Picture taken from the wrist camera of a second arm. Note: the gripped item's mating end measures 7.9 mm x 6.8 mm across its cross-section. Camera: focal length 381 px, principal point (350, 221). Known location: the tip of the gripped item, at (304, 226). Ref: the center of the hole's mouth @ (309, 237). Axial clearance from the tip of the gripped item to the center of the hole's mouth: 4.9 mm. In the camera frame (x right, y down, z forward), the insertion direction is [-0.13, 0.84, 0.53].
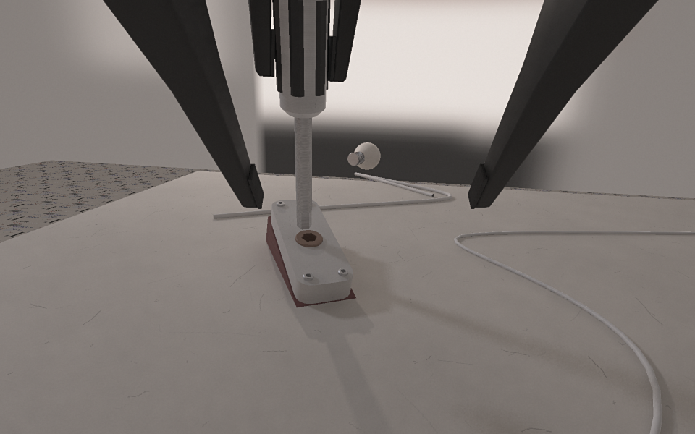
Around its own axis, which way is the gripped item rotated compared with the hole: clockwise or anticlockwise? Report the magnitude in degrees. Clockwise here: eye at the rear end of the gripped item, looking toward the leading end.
Hard to tell from this view: somewhere between 18° clockwise and 9° anticlockwise. A closer look or another angle would help.
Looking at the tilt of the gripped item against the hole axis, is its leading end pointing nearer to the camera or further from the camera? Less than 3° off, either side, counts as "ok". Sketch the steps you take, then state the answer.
If it were straight, the gripped item would be seen about 57° from end-on
It's seen about 55° from end-on
Its rear end leans 57 - 55 = 2° nearer to the camera, so its leading end points further from the camera
Answer: ok
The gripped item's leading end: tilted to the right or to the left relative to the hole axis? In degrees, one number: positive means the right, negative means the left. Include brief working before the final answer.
Leading end at (304, 226)
50 mm back along its center line: (303, 135)
If it were straight, that would be at (311, 135)
The difference has a component of 7.8 px to the left
At about 2.21 px/mm, that's 7.8 / 2.21 = 3.5 mm
Its rear end leans asin(3.5 / 50) = 4° that way, so its leading end points to the right
Answer: 4
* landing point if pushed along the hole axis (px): (303, 233)
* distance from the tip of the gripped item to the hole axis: 4.3 mm
